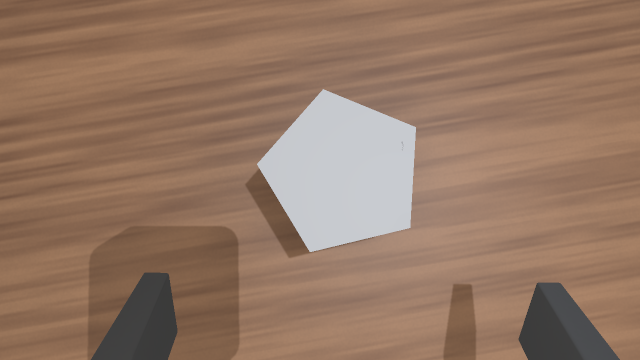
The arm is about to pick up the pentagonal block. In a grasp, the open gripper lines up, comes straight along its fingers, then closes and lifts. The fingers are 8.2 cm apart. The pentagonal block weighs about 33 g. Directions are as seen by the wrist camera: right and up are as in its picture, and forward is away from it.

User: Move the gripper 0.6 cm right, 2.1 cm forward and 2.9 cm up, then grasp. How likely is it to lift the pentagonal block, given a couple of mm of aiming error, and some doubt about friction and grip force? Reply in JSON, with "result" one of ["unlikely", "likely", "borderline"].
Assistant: {"result": "likely"}

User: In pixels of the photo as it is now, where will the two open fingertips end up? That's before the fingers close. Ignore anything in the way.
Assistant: (220, 177) and (517, 185)
